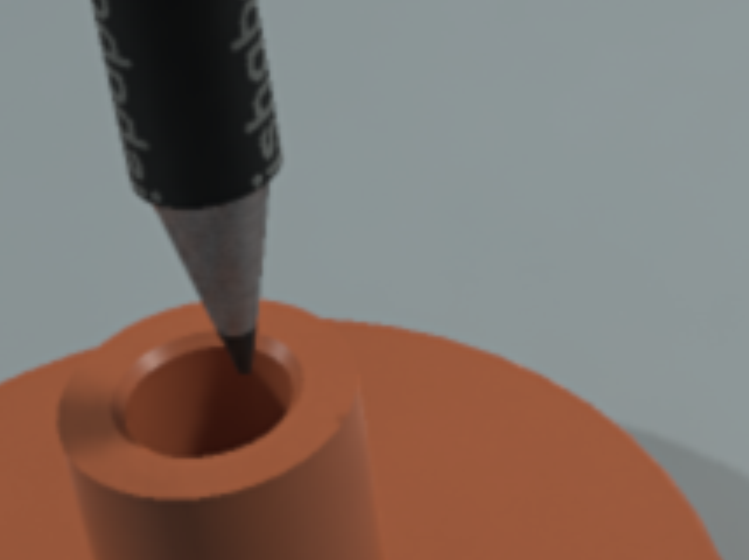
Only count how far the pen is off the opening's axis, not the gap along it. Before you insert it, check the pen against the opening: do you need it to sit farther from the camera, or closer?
Farther
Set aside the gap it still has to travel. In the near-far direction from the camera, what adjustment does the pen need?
Move it farther from the camera.
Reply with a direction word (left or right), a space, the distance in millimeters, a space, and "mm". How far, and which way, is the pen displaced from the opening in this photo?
right 2.6 mm
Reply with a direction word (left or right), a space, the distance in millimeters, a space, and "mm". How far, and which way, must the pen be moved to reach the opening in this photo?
left 2.6 mm
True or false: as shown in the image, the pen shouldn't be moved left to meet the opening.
False
